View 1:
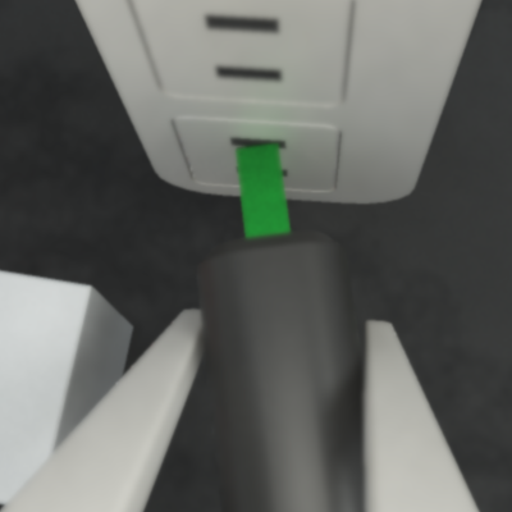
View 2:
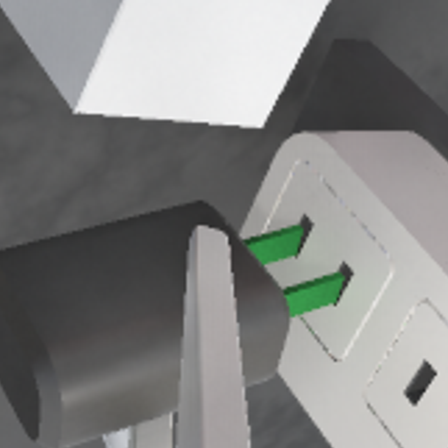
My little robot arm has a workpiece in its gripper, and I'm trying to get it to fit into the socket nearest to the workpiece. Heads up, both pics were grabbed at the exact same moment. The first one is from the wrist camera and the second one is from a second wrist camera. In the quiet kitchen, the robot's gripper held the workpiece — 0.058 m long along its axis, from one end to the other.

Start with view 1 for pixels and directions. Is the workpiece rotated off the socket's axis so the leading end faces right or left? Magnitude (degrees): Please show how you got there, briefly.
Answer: Leading end at (259, 160)
50 mm back along its center line: (302, 497)
If it were straight, that would be at (230, 499)
The difference has a component of 71.3 px right
At about 7.2 px/mm, that's 71.3 / 7.2 = 9.9 mm
Its tail end leans asin(9.9 / 50) = 11° that way, so its leading end points left
So: 11° left

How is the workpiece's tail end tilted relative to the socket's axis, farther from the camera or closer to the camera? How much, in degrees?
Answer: 1° closer

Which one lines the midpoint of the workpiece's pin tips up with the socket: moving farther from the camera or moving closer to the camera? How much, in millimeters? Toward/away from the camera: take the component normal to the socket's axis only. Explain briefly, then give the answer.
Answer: View 1: leading end at (259, 160), socket at (260, 157)
View 2: leading end at (318, 262), socket at (319, 259)
Let g be the gap along the axis, d the offset away from view 1's camera, and s the offset to the right in view 1
s ≈ 0.0 mm
In view 1 it looks 0.4 mm out along the axis: 0.94 g + 0.34 d = 0.4
In view 2 it looks 0.5 mm across the axis (down is positive): -0.77 d + 0.64 s = 0.5
Solving: g = 0.7 mm, d = -0.6 mm
So: 0.6 mm farther
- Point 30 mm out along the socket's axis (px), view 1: (243, 351)
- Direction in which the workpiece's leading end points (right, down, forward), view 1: [-0.13, -0.95, 0.27]
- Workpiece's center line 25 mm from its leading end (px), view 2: (194, 299)
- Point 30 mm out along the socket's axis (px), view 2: (176, 276)
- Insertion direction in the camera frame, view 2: [0.82, -0.06, 0.57]
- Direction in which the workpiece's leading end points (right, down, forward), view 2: [0.86, -0.22, 0.45]
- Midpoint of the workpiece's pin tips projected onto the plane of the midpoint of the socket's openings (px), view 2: (321, 262)
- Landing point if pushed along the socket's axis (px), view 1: (260, 156)
